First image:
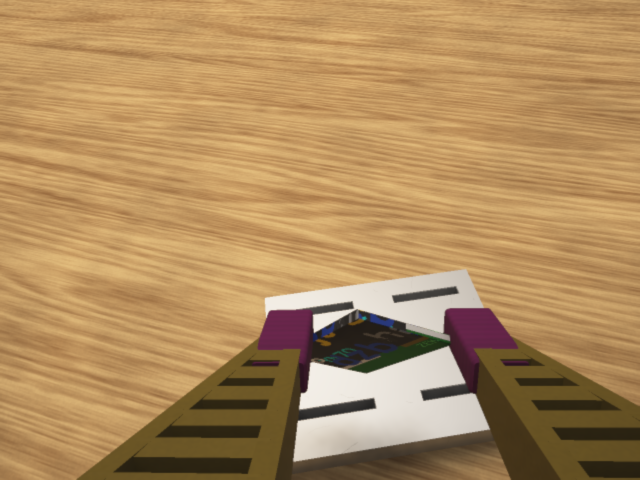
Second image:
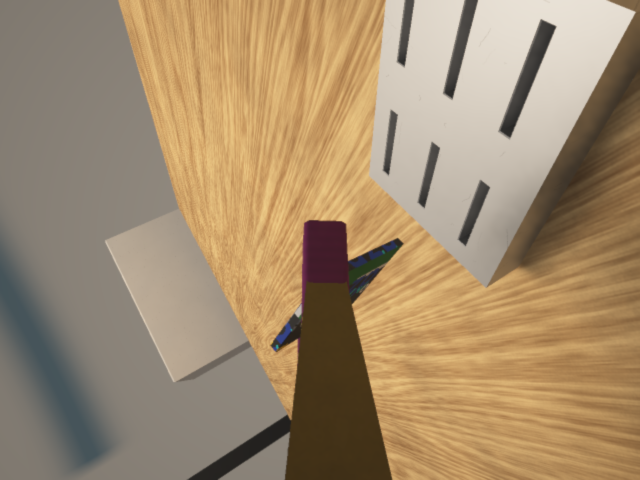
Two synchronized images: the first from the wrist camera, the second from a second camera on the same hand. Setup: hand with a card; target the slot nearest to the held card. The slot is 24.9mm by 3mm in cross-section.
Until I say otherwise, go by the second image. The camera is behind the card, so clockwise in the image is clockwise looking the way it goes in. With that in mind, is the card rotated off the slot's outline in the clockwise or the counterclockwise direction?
It's rotated off in the clockwise direction.
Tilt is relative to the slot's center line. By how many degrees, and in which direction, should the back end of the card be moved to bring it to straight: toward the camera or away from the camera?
34°, away from the camera
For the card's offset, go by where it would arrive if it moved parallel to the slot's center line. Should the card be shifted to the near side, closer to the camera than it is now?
Yes
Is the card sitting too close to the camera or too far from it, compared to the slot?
Too far
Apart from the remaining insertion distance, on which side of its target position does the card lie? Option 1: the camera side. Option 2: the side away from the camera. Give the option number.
2
